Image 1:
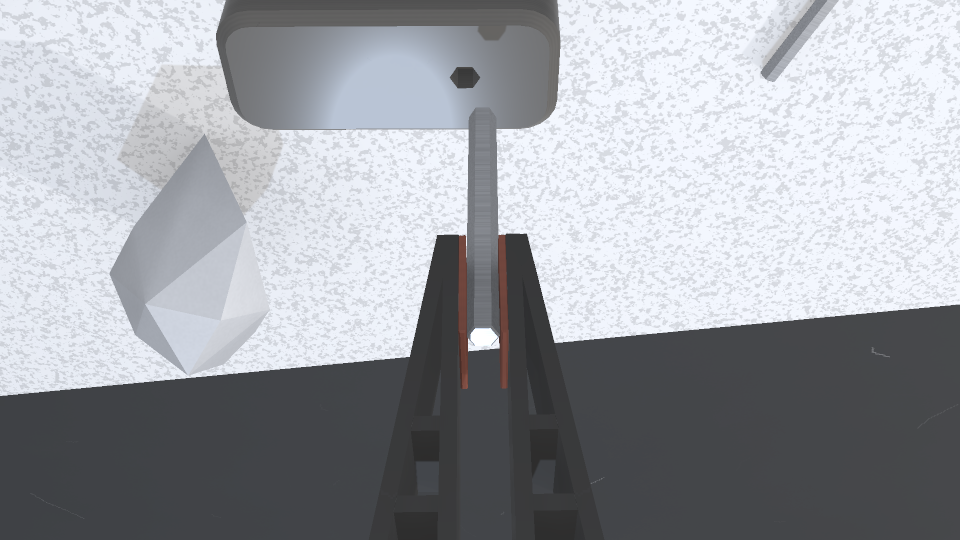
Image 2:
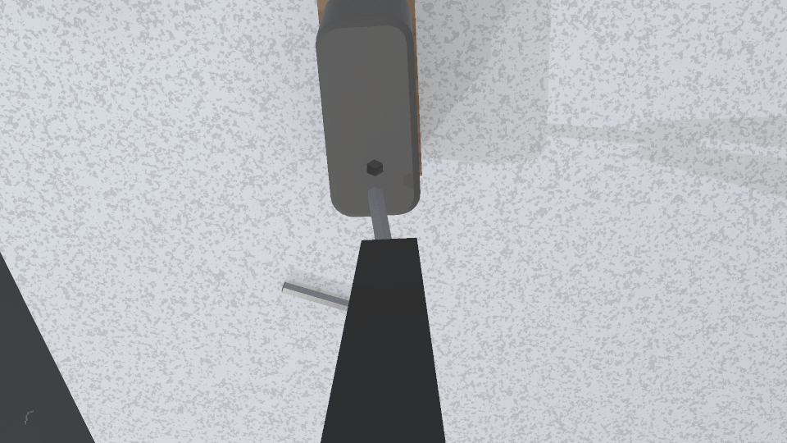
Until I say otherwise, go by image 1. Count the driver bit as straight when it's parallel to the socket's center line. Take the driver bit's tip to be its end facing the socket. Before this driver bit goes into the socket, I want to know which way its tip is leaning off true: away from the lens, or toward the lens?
Away from the lens

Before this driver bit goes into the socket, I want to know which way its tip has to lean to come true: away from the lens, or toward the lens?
Toward the lens

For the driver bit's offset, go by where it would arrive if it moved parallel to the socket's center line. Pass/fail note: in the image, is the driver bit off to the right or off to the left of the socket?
Off to the right
